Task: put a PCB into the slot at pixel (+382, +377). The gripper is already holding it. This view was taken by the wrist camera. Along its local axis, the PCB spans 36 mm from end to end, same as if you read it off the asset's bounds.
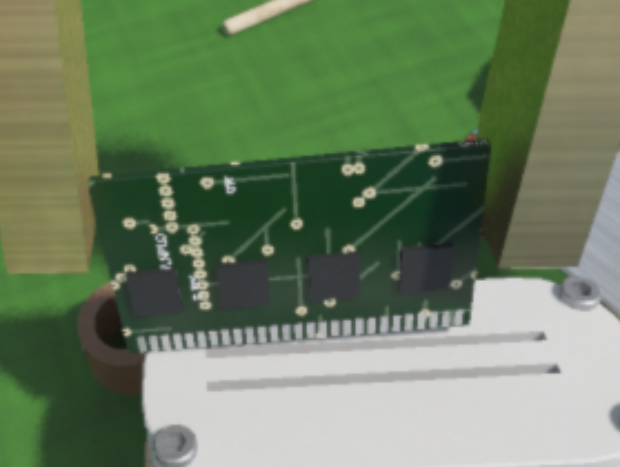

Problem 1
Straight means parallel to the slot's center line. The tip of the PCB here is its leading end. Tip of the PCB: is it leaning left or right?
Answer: Right.
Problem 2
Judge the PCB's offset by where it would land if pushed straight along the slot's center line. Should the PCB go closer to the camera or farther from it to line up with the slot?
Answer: Closer
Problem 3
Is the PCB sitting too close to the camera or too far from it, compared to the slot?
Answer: Too far
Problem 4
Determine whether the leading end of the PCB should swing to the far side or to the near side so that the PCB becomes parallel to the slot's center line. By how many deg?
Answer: far side, 2.4°
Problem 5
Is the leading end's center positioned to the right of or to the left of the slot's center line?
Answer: left
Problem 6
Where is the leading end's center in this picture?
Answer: [297, 337]
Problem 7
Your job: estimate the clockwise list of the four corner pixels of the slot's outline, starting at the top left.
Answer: [209, 381], [554, 363], [558, 373], [209, 391]
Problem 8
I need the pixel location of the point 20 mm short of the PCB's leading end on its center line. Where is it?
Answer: [291, 247]
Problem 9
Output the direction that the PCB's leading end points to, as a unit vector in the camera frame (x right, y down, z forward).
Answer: [0.11, 0.79, 0.61]
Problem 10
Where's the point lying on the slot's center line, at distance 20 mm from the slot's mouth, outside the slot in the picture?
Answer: [394, 293]
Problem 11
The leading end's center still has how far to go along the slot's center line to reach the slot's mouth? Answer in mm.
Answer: 2 mm
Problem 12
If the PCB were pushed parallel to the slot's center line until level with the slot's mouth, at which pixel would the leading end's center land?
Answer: [296, 344]
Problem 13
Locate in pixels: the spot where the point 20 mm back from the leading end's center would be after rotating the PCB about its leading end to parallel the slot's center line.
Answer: [299, 252]
